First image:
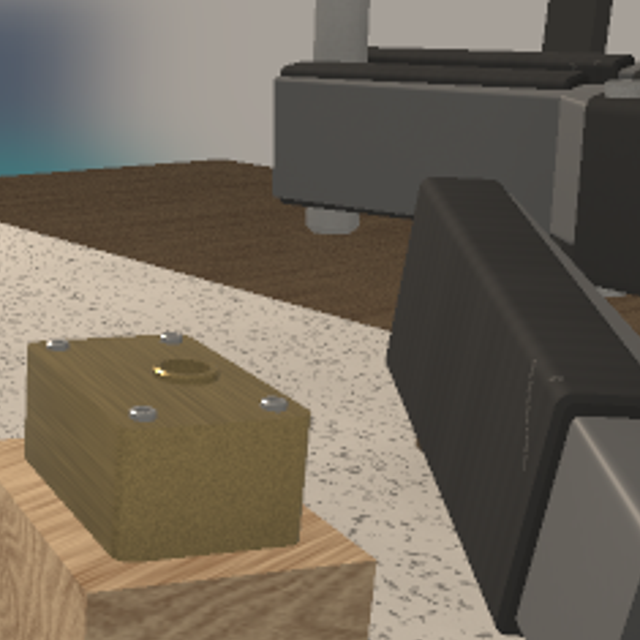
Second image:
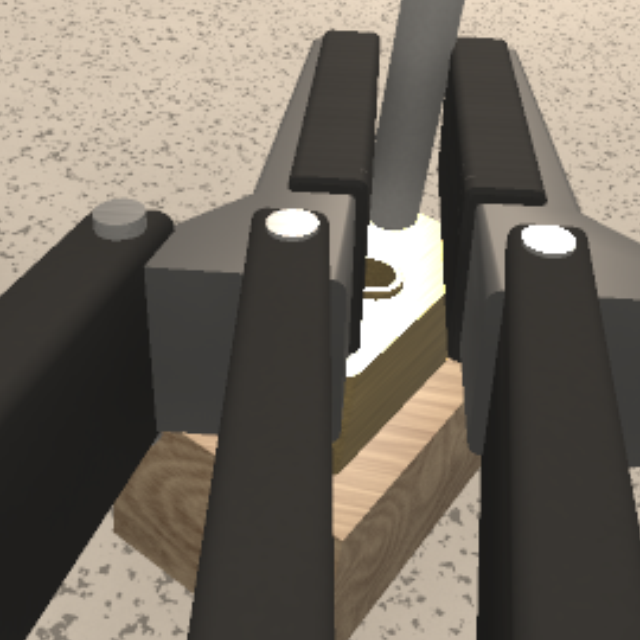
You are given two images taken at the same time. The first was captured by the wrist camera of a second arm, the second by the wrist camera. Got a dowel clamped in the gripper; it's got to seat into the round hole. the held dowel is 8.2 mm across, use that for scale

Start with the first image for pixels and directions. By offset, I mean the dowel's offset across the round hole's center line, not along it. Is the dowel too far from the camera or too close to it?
Too close to the camera, by 15 mm.
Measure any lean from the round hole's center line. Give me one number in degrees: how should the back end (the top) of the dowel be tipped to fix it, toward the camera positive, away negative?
+2°
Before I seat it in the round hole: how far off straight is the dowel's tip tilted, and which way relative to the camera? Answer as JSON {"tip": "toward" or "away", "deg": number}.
{"tip": "toward", "deg": 2}
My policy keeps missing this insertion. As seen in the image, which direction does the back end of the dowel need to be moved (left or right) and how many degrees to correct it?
Right, 3 degrees
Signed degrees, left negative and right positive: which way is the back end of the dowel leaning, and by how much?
-3°
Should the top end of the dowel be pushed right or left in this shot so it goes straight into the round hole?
Right.
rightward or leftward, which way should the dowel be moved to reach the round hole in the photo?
leftward
